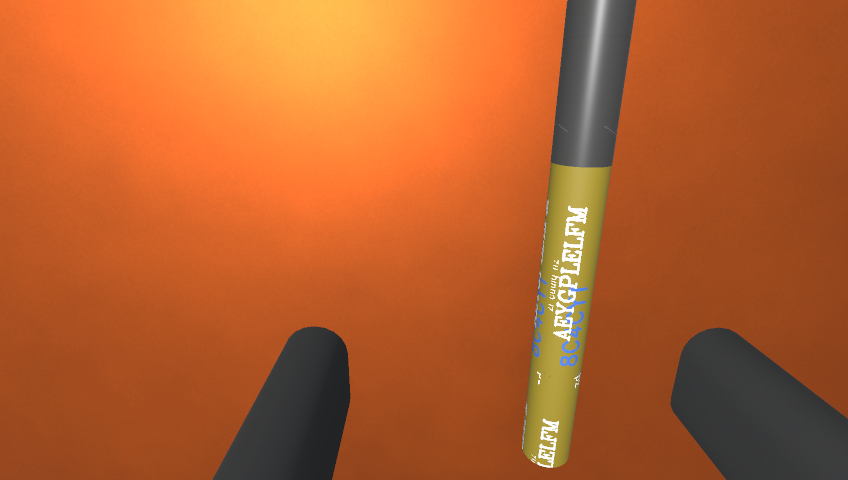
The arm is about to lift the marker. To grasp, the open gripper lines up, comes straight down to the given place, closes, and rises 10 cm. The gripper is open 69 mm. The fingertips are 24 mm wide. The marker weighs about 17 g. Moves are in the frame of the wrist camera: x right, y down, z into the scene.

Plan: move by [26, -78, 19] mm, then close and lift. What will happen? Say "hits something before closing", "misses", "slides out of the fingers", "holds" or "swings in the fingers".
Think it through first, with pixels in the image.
Open fingertips: [464, 46] and [733, 48]
Their height above the table: 8 mm
Way in: clear.
The fingers overlap it by 8 mm from their tips.
Width at the pads: 15 mm
Once gripped, the pads press on it about 5° from head-on.
Weight: about 17 g
Center of mass: [568, 262], 60 mm horizontally from the middle of where it's gripped
The pads can hold that.
Answer: holds

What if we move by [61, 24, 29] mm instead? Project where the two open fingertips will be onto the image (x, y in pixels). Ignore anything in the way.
[587, 426] and [833, 426]

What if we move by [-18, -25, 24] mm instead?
[297, 250] and [554, 251]

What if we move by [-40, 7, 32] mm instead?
[229, 361] and [470, 362]
